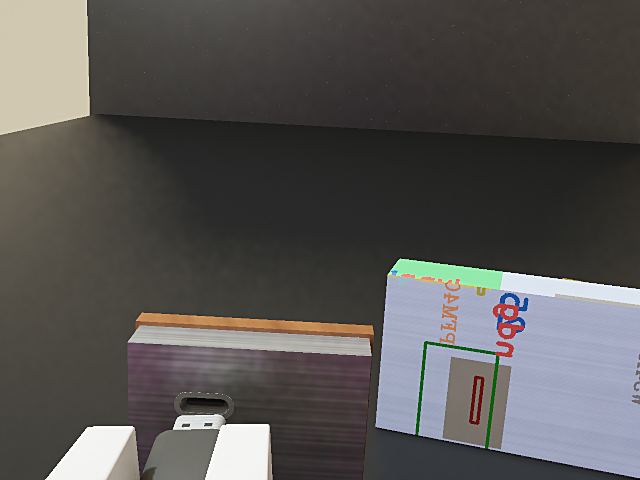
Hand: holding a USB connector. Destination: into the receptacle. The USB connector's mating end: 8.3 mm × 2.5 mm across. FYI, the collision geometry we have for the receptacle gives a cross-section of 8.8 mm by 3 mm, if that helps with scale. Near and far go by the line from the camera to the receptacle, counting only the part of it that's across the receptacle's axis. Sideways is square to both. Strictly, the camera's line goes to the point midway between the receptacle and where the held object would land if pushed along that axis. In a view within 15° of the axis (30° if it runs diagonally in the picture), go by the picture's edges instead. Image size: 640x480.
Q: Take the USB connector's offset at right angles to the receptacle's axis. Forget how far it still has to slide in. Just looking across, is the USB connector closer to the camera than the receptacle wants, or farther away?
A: closer
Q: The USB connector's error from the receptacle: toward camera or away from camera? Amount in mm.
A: Toward camera, 1.4 mm.
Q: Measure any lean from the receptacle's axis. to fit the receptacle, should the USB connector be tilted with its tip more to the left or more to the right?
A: right
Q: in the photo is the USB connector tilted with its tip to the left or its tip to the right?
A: left
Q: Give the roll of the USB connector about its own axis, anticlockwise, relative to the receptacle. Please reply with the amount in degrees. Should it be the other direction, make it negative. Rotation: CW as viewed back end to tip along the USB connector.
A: 5
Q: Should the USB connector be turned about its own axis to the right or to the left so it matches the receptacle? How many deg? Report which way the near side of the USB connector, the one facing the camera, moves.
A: right, 5°
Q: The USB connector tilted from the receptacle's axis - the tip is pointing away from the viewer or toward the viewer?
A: toward
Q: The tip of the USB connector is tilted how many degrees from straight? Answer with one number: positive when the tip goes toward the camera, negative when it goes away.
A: +3°
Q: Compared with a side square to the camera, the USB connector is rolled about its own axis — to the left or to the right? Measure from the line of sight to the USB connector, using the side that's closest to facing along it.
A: left
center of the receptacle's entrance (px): [204, 405]
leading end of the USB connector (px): [200, 420]
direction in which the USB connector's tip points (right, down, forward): [-0.01, -0.30, 0.96]
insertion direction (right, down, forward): [0.02, -0.24, 0.97]
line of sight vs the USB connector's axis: 33°
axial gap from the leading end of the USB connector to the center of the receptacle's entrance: 7.8 mm
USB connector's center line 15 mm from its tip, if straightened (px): [182, 470]
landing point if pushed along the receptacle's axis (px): [208, 399]
